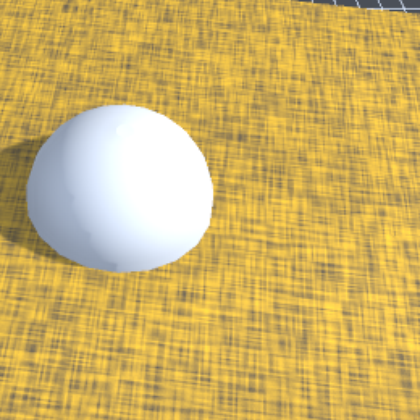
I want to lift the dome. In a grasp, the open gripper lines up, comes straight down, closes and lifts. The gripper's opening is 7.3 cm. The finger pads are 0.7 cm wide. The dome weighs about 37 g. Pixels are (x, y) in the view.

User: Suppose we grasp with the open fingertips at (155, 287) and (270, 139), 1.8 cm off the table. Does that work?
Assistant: No
